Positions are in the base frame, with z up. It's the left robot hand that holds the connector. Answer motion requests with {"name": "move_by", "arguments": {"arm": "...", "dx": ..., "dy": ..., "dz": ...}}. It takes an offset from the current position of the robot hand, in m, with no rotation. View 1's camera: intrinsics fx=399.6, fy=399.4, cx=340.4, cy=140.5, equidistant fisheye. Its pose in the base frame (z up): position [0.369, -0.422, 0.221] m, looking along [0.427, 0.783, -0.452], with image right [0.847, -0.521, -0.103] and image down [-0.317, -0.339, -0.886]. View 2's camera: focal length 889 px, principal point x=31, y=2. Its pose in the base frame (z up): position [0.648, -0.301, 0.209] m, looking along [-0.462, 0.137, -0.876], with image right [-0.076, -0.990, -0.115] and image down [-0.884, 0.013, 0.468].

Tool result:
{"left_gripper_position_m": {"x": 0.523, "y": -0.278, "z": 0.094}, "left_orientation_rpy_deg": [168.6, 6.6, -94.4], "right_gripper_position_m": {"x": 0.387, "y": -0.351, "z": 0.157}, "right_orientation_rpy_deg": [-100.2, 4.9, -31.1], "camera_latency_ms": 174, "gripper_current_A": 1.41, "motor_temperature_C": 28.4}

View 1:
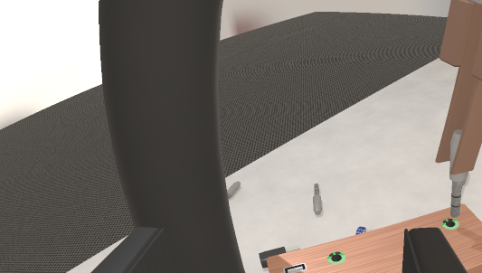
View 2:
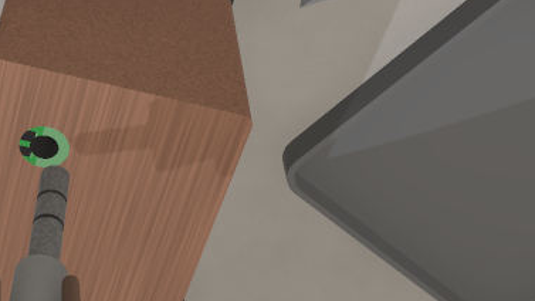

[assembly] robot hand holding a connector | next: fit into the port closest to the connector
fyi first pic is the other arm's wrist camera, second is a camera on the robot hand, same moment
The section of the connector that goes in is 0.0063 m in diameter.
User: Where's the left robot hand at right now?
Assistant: {"x": 0.523, "y": -0.278, "z": 0.094}
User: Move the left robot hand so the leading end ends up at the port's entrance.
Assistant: {"name": "move_by", "arguments": {"arm": "left", "dx": 0.000, "dy": 0.003, "dz": -0.010}}
